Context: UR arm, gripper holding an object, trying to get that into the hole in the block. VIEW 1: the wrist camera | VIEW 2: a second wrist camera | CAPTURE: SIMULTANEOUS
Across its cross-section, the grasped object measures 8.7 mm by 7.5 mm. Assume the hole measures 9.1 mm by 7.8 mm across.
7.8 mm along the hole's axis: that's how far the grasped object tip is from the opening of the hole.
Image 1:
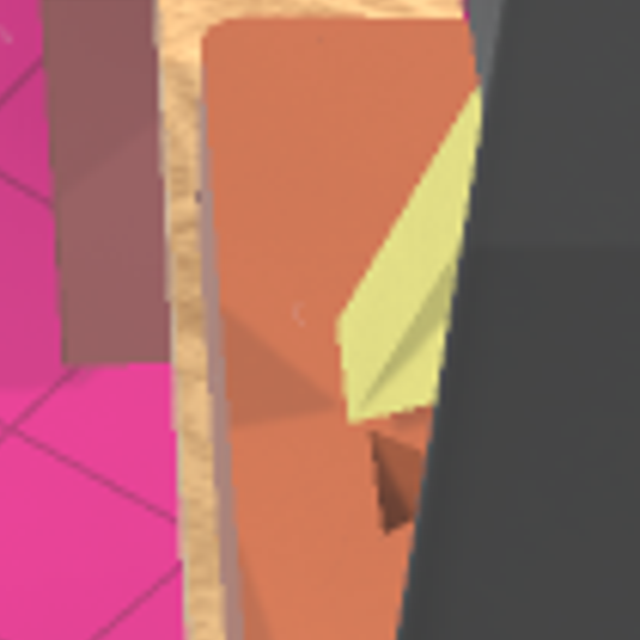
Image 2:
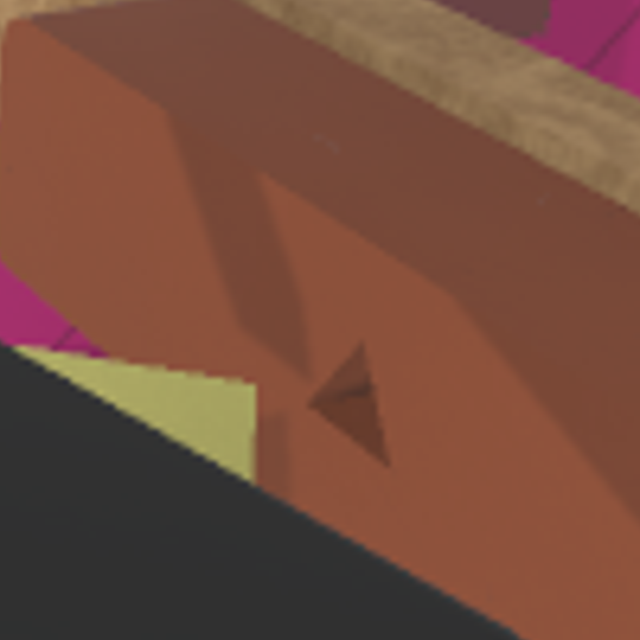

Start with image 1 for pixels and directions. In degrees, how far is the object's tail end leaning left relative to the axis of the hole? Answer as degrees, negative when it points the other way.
-20
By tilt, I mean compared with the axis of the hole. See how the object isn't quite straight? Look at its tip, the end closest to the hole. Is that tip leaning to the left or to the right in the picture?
Left
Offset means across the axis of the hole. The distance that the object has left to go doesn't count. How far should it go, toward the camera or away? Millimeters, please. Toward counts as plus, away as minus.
+0.9 mm
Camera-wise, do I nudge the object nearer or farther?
nearer
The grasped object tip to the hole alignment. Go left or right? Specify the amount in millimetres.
right, 3.0 mm
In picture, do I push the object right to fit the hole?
Yes
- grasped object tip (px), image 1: (377, 381)
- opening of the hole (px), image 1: (414, 480)
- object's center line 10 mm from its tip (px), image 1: (440, 279)
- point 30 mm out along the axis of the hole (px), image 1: (447, 138)
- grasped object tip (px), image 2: (226, 445)
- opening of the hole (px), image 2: (352, 404)
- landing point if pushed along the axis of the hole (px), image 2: (334, 428)
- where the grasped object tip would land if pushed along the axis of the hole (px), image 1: (370, 463)
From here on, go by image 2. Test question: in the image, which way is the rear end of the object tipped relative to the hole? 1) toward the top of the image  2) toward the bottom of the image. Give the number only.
1
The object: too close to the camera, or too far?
Too far
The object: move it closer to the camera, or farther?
Closer
